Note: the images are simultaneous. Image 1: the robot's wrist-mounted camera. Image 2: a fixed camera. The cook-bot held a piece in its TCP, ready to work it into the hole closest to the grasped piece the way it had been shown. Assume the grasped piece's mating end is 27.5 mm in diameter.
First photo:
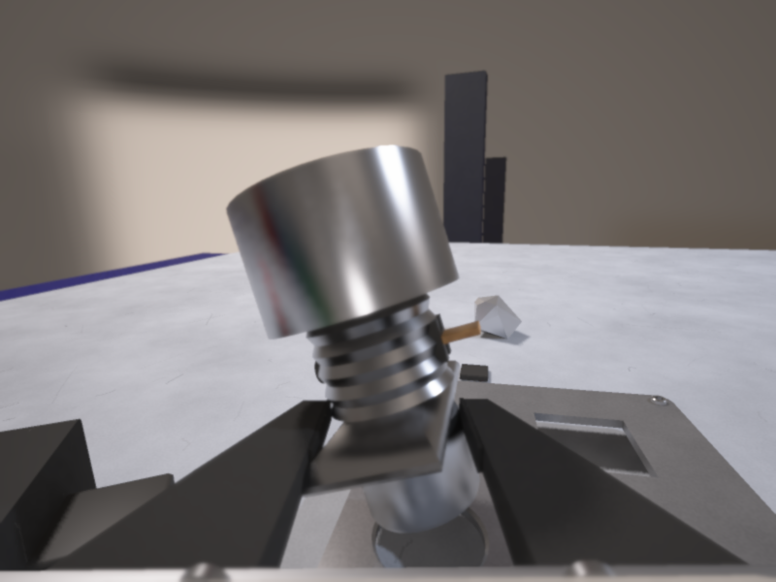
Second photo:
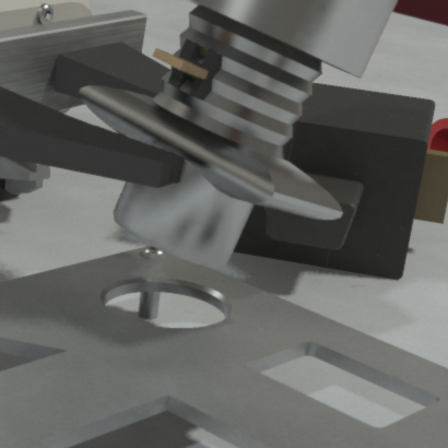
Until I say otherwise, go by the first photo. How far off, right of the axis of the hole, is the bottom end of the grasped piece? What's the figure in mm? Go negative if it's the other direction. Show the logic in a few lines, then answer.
Lower end at (425, 495), hole at (429, 534)
Gap along the axis ≈ 13.3 mm
Pushed straight in, it lands at (425, 540)
Its miss has a component of 3.9 px left
Scale that way ≈ 3.99 px/mm
Offset = 3.9 / 3.99 = 1.0 mm
=> -1.0
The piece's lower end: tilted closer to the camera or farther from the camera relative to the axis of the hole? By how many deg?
10° closer
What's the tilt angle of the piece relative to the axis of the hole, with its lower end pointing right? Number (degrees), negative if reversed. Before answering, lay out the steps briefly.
Lower end at (425, 495)
50 mm back along its center line: (362, 298)
If it were straight, that would be at (426, 294)
The difference has a component of 66.4 px left
At about 4.43 px/mm, that's 66.4 / 4.43 = 15.0 mm
Its top leans asin(15.0 / 50) = 17° that way, so its lower end points right
=> 17
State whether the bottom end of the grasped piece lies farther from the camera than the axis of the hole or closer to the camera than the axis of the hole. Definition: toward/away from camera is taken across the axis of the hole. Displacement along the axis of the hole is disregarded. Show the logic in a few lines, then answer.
The first photo: lower end at (425, 495), hole at (429, 534)
The second photo: lower end at (168, 241), hole at (166, 301)
Let g be the gap along the axis, d the offset away from the first photo's camera, and s the offset to the right in the first photo
s ≈ -1.0 mm
In the first photo it looks 8.2 mm out along the axis: 0.71 g + 0.7 d = 8.2
In the second photo it looks 13.0 mm out along the axis: 0.93 g - 0.21 d - 0.3 s = 13.0
Solving: g = 13.3 mm, d = -1.7 mm
=> Closer
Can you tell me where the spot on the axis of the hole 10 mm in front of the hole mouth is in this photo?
(429, 501)
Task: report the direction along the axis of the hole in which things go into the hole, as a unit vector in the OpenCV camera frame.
[0.02, 0.97, 0.24]
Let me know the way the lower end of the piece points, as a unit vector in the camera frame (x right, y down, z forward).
[0.30, 0.95, 0.04]
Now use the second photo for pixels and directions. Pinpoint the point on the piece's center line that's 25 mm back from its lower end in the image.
(215, 135)
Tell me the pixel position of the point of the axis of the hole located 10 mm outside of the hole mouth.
(170, 259)
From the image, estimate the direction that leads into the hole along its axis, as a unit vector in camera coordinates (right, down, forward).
[-0.10, 0.89, 0.44]
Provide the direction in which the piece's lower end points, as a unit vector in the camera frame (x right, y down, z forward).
[-0.40, 0.88, 0.27]
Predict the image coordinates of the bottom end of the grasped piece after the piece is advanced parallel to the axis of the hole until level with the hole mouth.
(162, 298)
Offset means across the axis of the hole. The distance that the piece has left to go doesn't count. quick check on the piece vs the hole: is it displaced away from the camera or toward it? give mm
away from the camera, 1.8 mm
